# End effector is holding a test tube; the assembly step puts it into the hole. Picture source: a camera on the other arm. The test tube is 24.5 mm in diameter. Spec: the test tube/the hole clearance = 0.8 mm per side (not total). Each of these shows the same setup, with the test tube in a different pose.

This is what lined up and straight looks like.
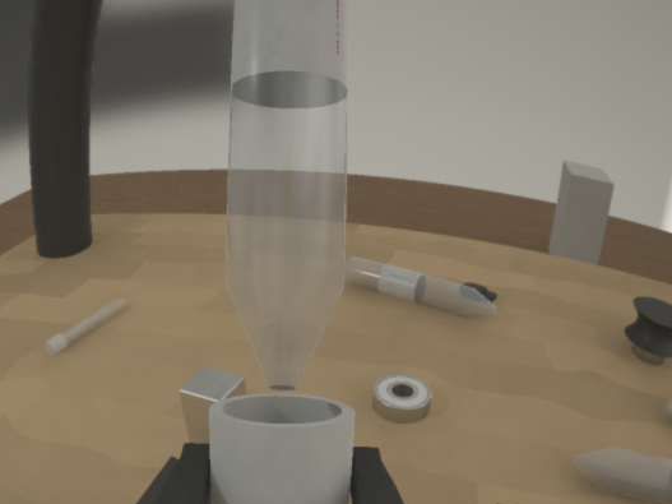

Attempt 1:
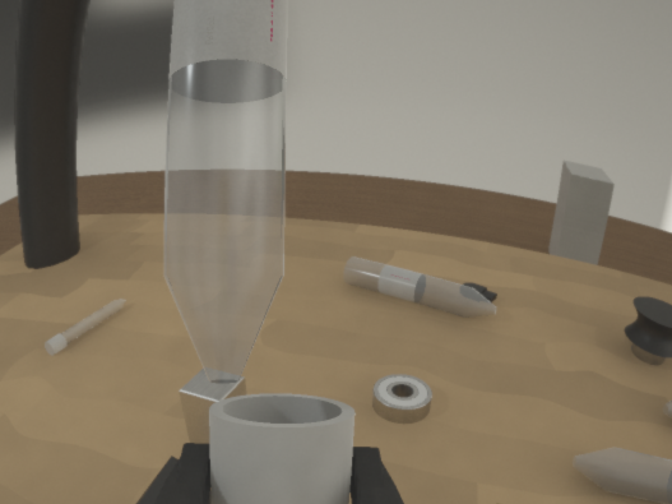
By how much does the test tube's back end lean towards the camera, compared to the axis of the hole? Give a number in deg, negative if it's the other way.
-3
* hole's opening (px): (282, 408)
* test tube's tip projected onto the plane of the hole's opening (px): (224, 411)
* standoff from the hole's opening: 6.4 mm

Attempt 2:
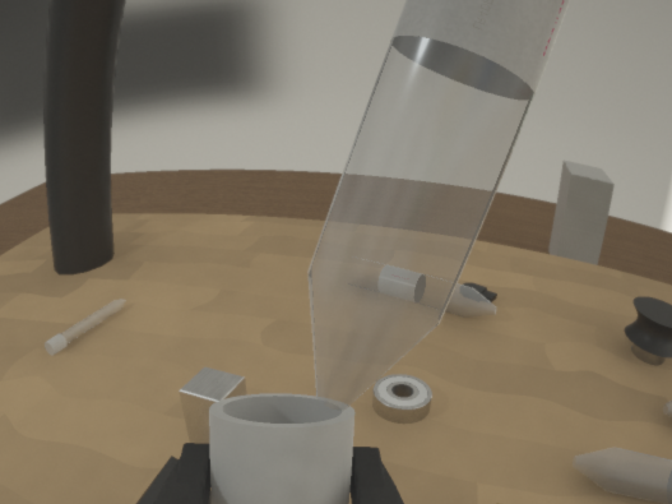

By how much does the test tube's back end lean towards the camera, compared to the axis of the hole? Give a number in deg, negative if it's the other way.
+14
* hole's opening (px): (282, 408)
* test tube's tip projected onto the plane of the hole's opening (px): (330, 427)
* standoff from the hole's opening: 5.1 mm

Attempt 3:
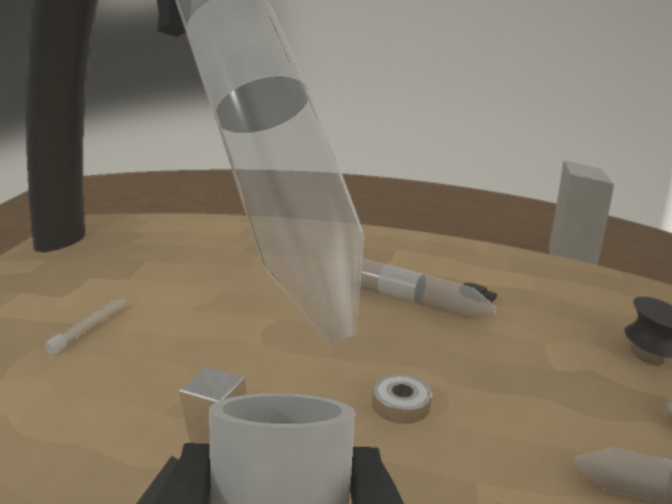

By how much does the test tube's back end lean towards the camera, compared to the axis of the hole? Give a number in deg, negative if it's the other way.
-15
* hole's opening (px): (282, 408)
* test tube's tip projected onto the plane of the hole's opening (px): (339, 402)
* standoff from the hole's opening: 14.4 mm
